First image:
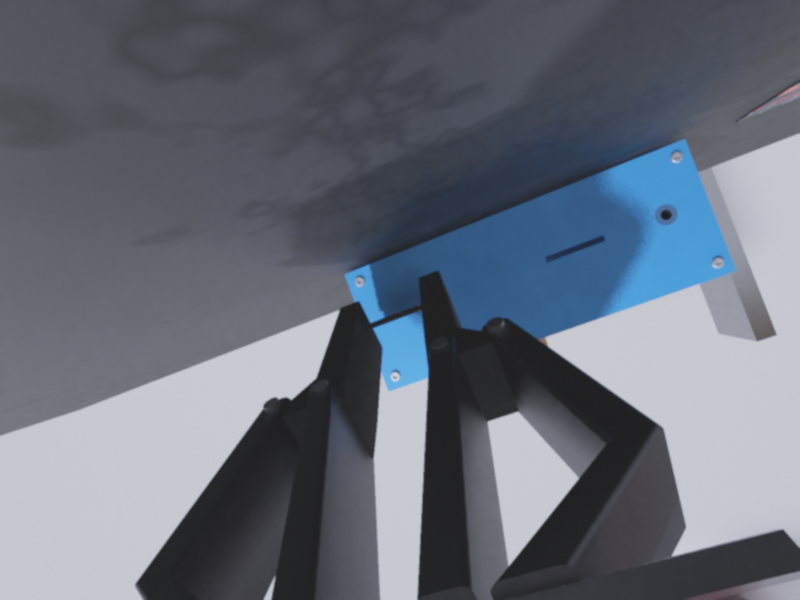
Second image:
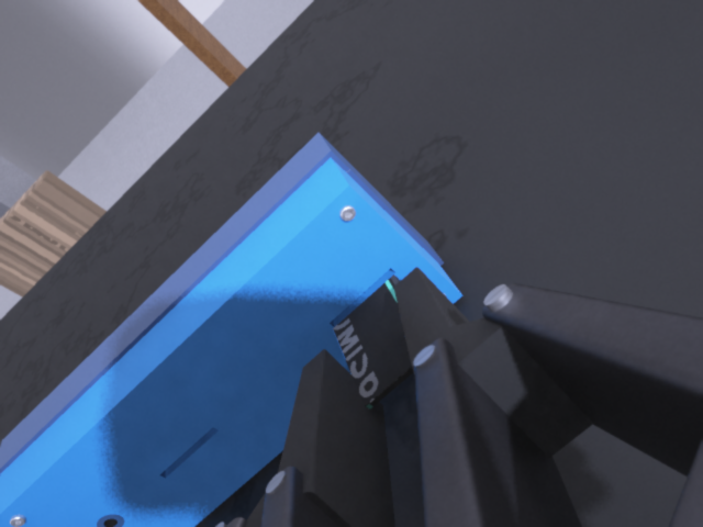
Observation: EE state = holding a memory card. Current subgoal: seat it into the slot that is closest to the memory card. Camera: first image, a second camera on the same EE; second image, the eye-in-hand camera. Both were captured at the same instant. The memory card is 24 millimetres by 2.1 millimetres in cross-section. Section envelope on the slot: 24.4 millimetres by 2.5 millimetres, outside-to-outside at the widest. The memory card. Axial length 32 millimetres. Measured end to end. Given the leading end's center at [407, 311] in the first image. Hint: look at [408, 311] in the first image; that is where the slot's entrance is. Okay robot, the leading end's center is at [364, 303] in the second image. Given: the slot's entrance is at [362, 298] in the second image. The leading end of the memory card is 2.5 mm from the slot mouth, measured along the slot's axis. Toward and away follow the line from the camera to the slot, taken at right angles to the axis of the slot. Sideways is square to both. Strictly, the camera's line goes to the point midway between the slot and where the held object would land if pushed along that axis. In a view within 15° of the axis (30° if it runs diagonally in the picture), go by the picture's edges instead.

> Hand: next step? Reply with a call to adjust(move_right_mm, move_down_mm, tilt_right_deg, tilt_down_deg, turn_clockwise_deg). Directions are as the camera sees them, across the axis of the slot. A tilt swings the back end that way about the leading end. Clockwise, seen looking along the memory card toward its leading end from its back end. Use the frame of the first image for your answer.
adjust(0.0, 0.2, 0, 0, 0)
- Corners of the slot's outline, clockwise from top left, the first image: [381, 318], [433, 298], [435, 304], [383, 323]
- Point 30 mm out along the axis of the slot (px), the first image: [396, 316]
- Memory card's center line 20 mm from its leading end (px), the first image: [400, 314]
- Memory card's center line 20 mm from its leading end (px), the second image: [387, 347]
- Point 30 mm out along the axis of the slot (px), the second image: [397, 365]
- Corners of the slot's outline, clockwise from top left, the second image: [329, 323], [390, 268], [396, 272], [334, 327]
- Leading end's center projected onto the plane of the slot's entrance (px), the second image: [362, 298]
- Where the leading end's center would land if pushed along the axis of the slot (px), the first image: [408, 311]
